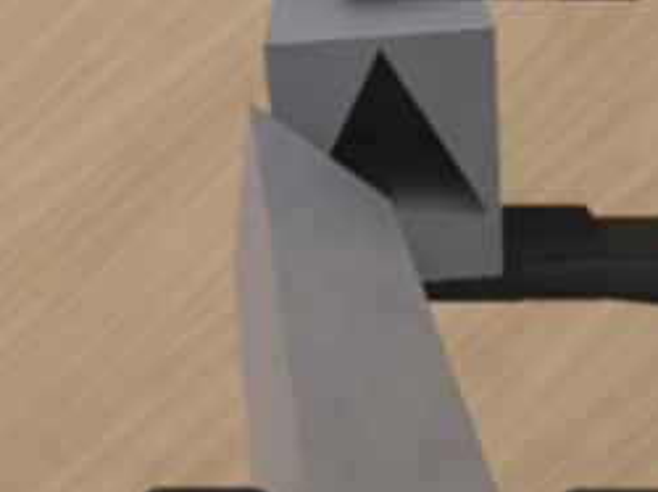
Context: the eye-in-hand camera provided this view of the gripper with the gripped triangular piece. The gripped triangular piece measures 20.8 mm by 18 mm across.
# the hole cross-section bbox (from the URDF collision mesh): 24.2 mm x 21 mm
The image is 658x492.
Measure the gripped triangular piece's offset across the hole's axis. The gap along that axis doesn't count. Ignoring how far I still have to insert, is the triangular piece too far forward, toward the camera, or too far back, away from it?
It's too far back.
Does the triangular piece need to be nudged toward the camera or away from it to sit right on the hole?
Toward it
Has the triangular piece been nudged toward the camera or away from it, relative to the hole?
Away from it
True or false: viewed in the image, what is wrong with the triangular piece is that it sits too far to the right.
False
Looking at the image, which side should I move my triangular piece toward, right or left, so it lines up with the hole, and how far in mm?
Right, 12 mm
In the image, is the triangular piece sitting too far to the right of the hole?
No
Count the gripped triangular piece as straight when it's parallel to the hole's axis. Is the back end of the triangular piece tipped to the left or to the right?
right
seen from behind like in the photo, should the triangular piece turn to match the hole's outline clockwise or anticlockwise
clockwise
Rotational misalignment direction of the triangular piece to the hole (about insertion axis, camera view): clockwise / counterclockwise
counterclockwise
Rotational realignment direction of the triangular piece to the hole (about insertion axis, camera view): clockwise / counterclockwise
clockwise
